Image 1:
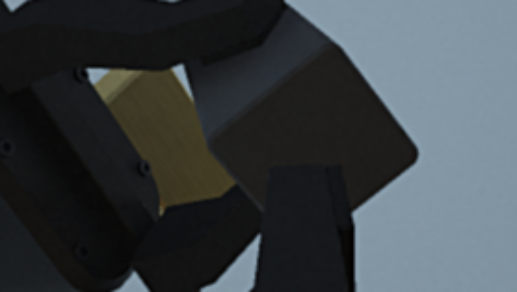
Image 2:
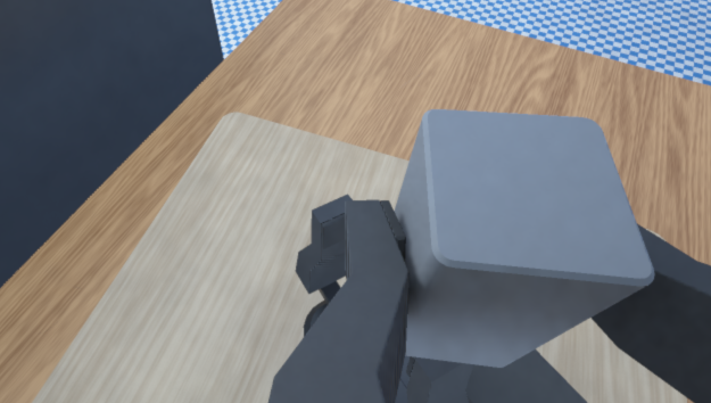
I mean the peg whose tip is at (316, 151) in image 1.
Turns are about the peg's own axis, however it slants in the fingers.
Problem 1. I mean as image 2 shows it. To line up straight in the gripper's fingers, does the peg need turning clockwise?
No

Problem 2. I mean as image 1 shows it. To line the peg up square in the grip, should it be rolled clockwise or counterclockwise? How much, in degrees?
Clockwise, 8.4°
